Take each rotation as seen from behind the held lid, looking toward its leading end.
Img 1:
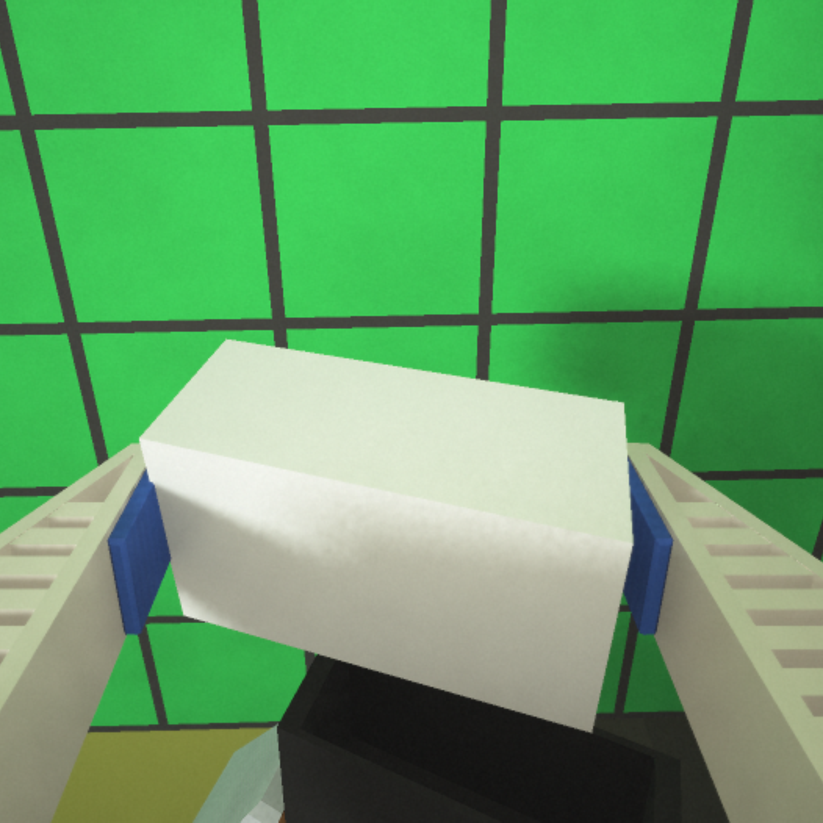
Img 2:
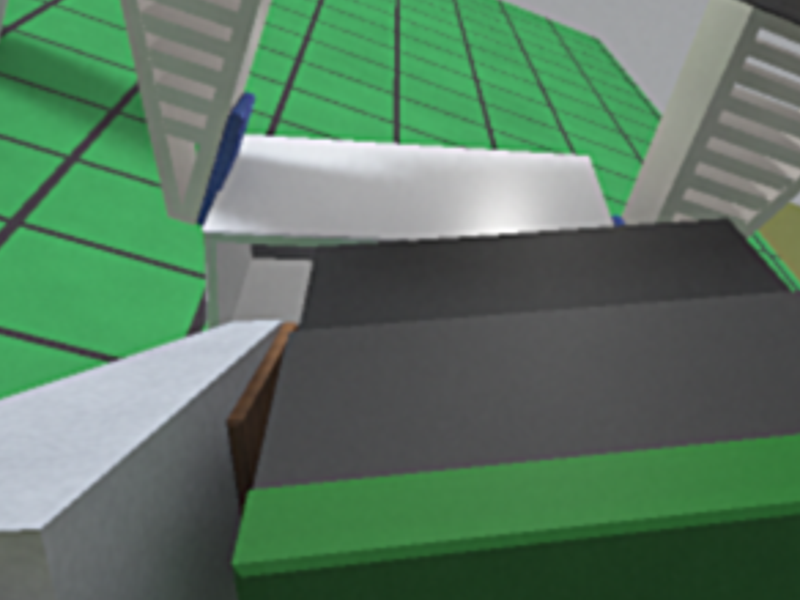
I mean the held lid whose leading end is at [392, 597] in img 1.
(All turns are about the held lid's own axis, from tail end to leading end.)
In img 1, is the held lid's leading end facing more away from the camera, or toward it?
Away
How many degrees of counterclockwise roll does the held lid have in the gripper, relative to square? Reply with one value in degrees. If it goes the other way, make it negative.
-16
